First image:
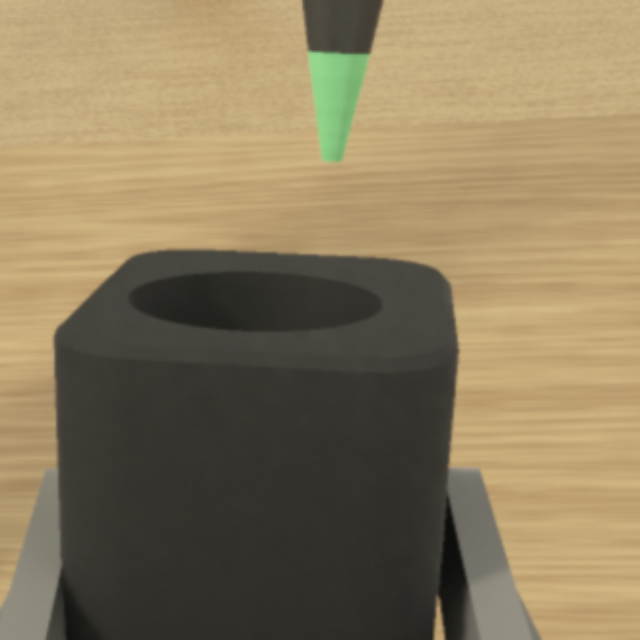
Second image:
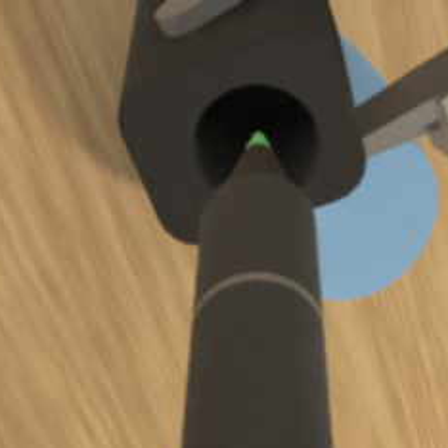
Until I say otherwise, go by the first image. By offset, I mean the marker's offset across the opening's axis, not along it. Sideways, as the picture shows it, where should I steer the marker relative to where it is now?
Further left
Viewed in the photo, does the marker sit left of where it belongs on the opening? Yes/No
No
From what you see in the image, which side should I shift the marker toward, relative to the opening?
The left
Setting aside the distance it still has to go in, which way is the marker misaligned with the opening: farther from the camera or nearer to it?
Nearer
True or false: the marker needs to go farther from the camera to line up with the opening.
True
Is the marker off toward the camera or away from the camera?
toward the camera
